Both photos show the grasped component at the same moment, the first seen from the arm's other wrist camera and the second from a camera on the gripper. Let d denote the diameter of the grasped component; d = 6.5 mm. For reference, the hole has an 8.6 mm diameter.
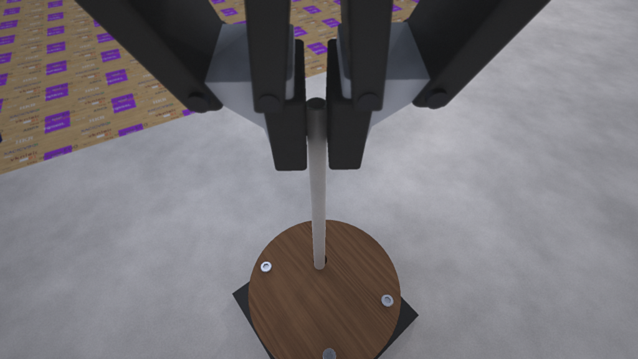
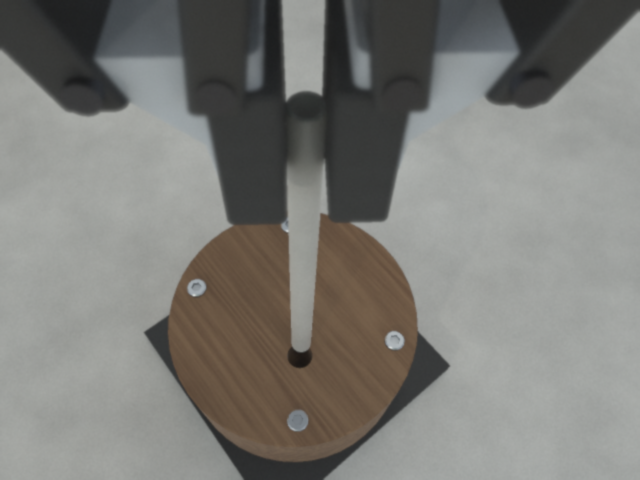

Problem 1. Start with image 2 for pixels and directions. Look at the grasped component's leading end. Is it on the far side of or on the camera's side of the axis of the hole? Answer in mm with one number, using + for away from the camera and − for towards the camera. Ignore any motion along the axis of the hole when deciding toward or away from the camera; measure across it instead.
4
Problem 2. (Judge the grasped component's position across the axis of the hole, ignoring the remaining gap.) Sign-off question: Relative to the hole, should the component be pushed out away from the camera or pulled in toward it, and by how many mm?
In toward the camera, 4 mm
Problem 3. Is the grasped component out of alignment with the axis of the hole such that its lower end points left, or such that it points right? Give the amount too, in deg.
1° left
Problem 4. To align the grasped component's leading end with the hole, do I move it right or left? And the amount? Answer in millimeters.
1 mm left
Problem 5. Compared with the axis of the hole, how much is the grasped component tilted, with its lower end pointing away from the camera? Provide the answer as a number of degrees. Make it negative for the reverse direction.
0
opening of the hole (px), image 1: [320, 259]
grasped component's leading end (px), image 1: [319, 264]
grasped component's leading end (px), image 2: [301, 342]
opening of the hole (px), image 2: [299, 355]
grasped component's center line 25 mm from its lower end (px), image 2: [301, 315]
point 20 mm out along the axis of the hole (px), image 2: [299, 336]
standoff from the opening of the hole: 2 mm
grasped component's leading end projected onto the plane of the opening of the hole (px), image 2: [301, 344]
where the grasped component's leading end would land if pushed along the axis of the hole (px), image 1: [319, 265]
